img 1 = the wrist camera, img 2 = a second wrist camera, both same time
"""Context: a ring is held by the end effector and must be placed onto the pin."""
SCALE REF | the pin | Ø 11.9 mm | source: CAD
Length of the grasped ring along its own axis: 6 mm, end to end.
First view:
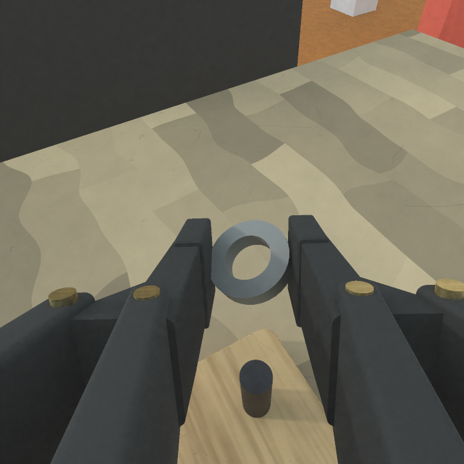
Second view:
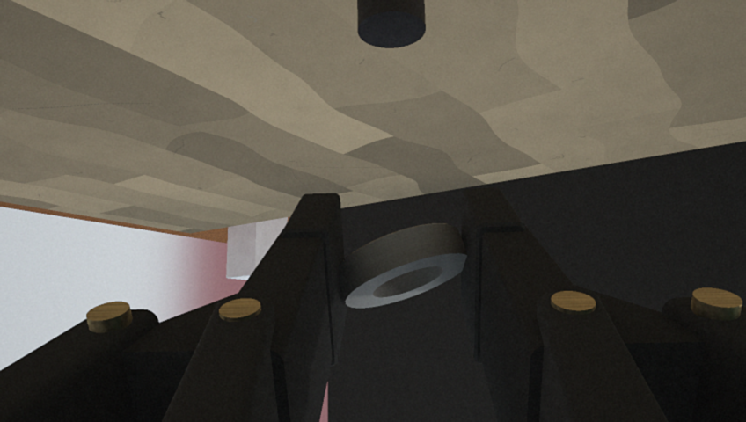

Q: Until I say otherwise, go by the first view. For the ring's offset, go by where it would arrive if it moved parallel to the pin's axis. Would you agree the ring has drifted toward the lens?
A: No
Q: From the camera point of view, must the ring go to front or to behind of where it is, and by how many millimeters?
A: To front, 22.3 mm
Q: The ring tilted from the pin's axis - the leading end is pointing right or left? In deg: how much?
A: 18° right
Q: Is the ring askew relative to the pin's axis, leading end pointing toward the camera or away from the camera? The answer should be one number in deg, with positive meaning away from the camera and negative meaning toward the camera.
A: 10
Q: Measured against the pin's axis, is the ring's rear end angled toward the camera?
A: Yes
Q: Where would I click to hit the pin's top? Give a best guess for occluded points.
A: (256, 376)
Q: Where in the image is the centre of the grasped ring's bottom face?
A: (253, 265)
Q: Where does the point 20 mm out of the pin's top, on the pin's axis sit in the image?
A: (255, 354)
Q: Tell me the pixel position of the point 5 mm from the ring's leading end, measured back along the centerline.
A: (248, 258)
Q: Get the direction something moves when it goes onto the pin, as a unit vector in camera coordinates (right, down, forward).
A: [0.06, 0.65, 0.75]
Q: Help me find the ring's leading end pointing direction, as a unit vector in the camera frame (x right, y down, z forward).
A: [0.36, 0.48, 0.80]
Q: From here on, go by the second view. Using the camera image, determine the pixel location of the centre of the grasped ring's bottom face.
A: (397, 253)
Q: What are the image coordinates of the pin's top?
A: (391, 30)
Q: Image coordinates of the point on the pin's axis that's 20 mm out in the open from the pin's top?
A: (394, 139)
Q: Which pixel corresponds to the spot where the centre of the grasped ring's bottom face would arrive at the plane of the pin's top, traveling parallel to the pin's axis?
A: (392, 87)
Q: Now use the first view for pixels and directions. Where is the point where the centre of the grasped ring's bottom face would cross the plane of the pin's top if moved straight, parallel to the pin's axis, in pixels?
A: (254, 318)
